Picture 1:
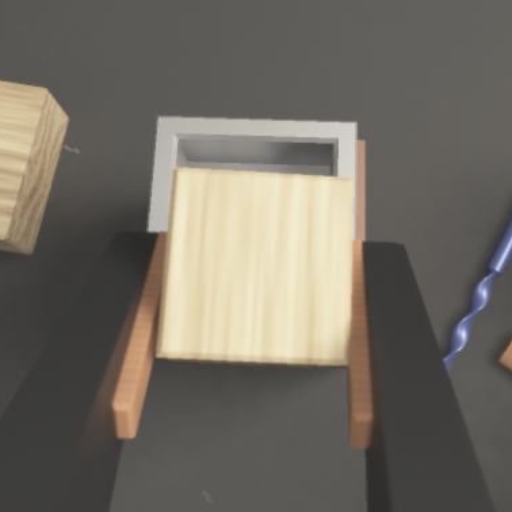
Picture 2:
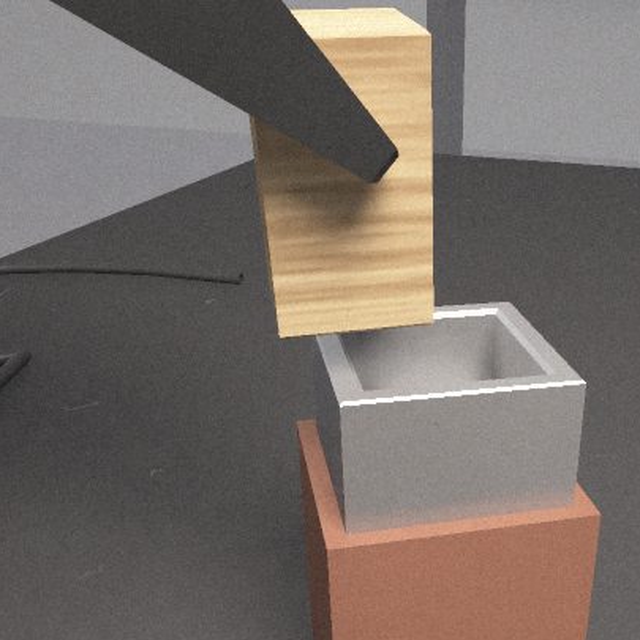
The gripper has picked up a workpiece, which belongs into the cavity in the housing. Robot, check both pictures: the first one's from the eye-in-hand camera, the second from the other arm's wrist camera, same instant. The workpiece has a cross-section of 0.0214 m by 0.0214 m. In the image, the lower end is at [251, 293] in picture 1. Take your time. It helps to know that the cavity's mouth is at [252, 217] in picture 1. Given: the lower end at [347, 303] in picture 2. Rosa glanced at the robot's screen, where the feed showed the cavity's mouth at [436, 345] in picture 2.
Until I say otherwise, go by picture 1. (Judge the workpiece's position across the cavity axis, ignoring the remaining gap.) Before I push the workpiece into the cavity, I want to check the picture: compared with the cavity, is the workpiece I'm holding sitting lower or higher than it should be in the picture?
lower

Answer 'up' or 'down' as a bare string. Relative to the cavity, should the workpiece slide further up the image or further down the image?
up

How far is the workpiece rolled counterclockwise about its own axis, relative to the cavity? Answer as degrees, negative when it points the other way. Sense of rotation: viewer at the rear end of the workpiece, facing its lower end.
-1

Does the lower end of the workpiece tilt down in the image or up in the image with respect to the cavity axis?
Up

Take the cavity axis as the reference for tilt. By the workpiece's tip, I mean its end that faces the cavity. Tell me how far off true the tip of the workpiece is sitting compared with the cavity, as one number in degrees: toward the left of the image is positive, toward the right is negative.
4°

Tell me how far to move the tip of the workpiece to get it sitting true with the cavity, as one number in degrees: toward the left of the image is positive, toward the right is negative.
-4°
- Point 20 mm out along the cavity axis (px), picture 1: [246, 188]
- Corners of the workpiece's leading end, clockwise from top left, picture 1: [192, 226], [318, 233], [313, 363], [181, 357]
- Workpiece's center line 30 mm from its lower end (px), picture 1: [257, 271]
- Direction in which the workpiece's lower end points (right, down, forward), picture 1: [-0.08, 0.29, 0.95]
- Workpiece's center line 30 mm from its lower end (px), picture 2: [332, 87]
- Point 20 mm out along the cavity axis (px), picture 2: [438, 217]
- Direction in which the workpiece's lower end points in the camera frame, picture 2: [0.00, 0.83, 0.56]
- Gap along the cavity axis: 8.1 mm
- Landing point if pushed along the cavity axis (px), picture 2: [349, 354]
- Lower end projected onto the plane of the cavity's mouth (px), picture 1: [253, 300]
